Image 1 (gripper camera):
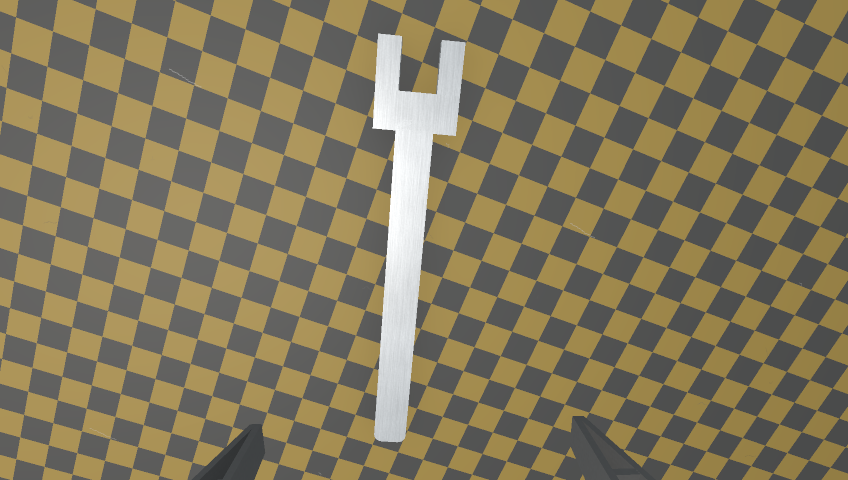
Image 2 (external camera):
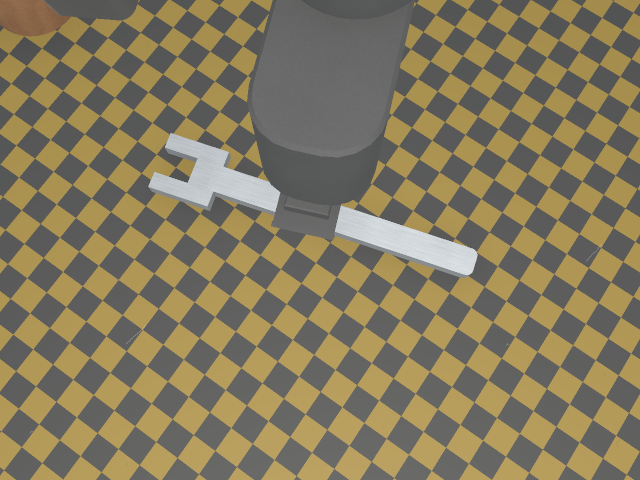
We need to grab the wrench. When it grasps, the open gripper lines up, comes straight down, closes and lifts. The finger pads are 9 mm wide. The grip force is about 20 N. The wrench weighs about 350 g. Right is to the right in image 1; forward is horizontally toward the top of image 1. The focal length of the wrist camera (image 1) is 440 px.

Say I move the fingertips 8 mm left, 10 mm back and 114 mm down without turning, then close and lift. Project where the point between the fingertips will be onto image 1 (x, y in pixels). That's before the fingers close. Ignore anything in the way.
[401, 302]

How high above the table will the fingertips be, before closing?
7 mm

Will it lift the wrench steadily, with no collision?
Yes.

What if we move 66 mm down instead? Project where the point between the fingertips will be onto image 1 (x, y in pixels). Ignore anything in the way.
[416, 325]

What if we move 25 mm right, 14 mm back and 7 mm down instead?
[502, 456]

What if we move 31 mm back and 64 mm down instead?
[416, 392]

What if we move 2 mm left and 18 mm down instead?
[411, 393]

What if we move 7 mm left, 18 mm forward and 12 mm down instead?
[393, 354]
